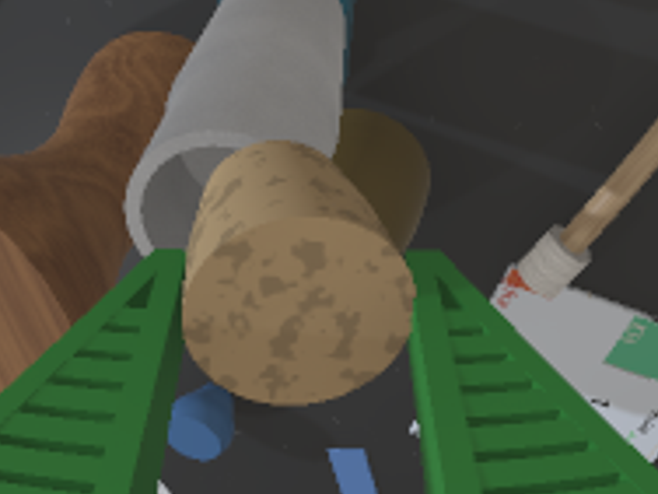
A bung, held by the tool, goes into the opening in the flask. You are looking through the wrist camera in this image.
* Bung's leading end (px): [275, 207]
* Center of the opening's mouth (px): [222, 220]
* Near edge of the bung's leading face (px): [291, 141]
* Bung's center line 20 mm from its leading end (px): [290, 274]
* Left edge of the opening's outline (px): [141, 199]
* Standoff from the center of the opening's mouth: 5.3 mm
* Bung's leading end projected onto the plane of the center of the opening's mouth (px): [279, 190]

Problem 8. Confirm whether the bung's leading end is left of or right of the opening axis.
Right

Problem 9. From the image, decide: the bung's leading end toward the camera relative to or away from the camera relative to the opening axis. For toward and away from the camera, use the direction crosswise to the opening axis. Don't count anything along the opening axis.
Toward

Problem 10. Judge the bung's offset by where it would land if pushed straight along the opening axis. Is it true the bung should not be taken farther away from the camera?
No

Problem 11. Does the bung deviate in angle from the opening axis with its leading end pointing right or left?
Left

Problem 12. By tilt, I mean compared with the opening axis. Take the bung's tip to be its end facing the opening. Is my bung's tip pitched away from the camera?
Yes.
